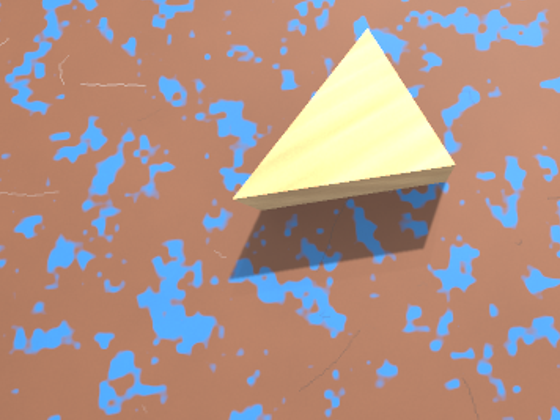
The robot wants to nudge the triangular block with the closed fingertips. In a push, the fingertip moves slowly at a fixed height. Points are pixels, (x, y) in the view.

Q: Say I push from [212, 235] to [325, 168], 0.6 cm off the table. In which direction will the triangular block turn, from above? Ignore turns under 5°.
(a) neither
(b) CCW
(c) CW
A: a
